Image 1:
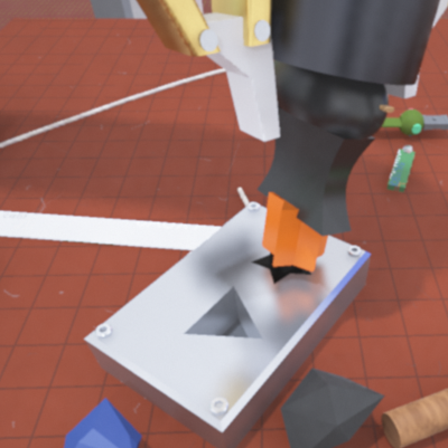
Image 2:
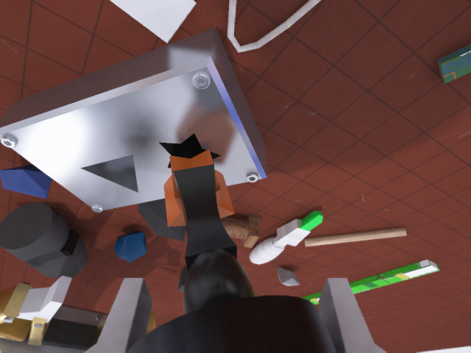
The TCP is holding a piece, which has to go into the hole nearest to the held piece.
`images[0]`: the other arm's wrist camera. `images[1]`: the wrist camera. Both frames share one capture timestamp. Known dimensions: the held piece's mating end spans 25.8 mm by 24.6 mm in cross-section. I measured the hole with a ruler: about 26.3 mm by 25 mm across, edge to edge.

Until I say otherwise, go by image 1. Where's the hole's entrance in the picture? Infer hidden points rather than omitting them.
[284, 261]
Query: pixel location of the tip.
[292, 256]
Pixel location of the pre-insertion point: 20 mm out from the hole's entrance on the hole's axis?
[283, 223]
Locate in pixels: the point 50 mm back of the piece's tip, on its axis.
[317, 126]
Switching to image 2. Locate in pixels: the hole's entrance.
[189, 155]
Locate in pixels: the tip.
[192, 171]
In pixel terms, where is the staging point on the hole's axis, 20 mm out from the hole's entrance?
[182, 194]
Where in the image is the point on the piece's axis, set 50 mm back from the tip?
[214, 280]
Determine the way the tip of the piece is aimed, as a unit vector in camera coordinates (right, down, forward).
[-0.23, -0.69, 0.69]
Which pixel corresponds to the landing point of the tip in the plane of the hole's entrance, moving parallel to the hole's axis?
[193, 162]
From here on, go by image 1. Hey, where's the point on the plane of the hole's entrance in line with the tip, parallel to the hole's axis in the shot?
[292, 265]
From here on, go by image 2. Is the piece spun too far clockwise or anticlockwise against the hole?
clockwise
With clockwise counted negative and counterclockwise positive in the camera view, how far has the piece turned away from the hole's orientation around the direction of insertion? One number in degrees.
-21°
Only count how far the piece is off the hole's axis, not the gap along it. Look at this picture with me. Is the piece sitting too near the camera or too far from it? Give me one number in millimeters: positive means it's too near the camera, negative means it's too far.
-3.5 mm
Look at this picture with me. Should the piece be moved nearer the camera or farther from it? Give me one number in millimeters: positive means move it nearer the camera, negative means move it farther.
+3.5 mm
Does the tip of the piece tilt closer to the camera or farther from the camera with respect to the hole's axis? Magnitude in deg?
Farther, 10°
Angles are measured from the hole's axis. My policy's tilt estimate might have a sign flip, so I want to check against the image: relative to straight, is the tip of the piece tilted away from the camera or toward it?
The tip is tilted away from the camera.
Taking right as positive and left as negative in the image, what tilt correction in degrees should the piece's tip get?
14°
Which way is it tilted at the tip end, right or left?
left
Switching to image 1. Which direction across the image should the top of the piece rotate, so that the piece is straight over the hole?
Left
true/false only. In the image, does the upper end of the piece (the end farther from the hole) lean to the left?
false
